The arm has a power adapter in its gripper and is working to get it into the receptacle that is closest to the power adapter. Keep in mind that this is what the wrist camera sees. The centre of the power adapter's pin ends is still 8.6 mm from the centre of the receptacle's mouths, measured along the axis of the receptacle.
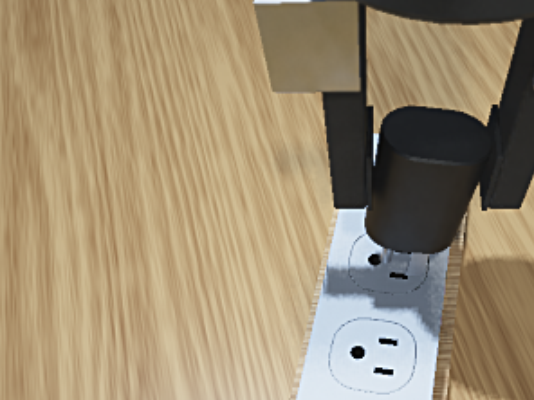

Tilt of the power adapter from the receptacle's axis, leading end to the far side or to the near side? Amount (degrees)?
near side, 4°
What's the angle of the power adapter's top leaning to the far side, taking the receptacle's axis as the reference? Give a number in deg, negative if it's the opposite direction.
4
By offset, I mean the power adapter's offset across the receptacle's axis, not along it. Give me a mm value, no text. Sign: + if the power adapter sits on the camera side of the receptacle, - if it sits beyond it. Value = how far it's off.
6
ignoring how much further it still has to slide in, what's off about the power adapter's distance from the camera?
it's too close
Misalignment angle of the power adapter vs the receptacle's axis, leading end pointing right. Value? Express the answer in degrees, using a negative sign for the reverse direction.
-8
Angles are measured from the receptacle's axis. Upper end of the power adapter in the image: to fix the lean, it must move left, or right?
left
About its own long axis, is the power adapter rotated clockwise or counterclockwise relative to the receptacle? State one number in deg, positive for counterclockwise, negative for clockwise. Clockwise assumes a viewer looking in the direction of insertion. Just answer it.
8
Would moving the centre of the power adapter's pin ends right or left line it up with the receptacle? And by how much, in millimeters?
left, 5 mm
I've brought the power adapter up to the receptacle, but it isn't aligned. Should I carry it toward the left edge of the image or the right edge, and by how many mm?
The left edge, 5 mm
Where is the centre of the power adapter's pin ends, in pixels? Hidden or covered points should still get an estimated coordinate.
x=400, y=260
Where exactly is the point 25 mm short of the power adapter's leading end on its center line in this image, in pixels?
x=413, y=215
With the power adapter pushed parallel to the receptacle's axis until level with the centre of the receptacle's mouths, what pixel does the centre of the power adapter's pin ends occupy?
x=398, y=273
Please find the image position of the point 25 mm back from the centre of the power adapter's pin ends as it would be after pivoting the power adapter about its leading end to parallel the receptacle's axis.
x=403, y=218
